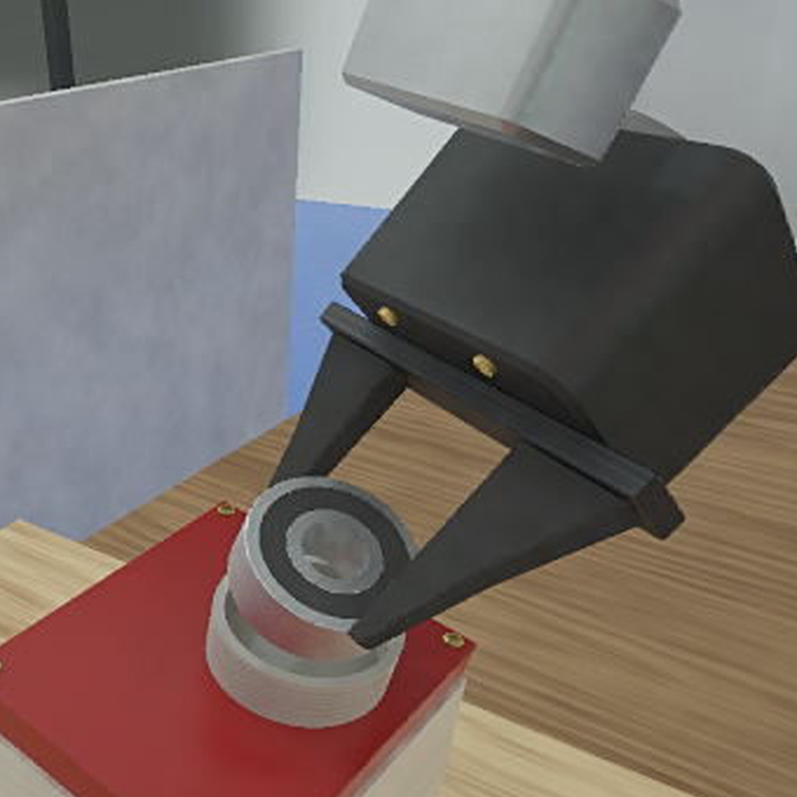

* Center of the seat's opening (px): (308, 614)
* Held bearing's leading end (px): (313, 583)
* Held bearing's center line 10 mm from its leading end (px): (327, 561)
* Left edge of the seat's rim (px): (226, 593)
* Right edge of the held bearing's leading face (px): (394, 616)
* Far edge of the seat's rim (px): (322, 564)
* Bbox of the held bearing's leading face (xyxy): [227, 512, 396, 662]
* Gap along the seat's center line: 13.6 mm
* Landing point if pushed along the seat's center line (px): (302, 621)
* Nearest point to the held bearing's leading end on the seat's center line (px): (319, 576)
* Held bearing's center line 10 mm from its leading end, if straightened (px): (321, 553)
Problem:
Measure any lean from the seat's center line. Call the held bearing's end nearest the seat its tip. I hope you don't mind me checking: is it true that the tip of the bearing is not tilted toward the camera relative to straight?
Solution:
Yes
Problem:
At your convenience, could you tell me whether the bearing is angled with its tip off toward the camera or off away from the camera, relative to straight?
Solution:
Away
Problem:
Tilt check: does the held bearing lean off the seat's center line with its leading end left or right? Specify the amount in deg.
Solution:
12 degrees left
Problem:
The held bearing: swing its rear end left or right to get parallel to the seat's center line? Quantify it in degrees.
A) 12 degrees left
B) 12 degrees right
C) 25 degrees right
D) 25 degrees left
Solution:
A
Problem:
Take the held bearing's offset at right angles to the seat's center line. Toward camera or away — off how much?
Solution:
3.4 mm toward the camera.
